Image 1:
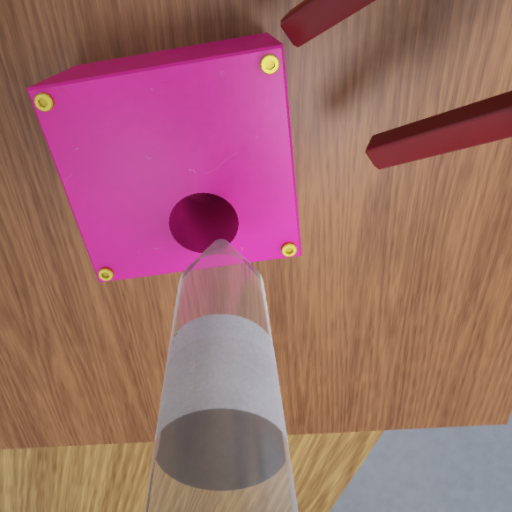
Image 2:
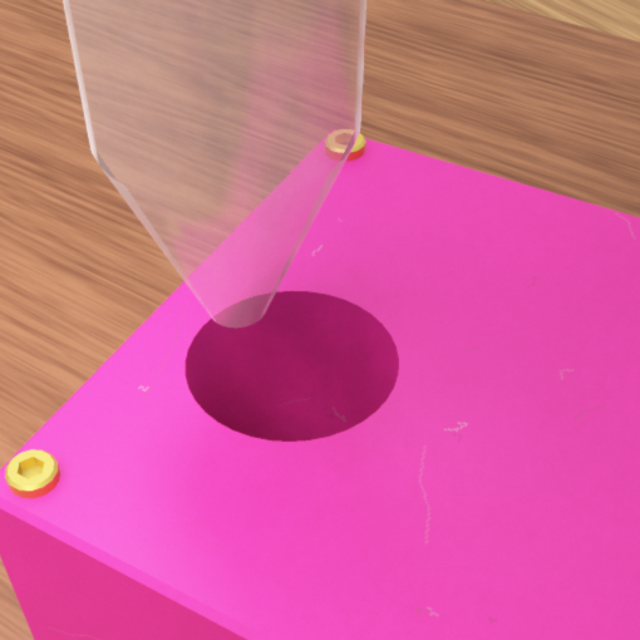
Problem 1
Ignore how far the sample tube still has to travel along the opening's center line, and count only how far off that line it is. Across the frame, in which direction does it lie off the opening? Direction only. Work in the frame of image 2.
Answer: left

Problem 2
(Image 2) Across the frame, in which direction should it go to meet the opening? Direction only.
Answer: right

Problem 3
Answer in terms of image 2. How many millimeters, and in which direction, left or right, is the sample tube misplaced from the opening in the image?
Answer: 7 mm, left

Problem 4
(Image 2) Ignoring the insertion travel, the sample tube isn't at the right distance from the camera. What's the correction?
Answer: Move it farther from the camera.

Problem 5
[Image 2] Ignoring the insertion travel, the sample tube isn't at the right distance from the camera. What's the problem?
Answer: It's too close to the camera.

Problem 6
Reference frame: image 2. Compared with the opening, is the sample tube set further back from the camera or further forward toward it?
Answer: Further forward
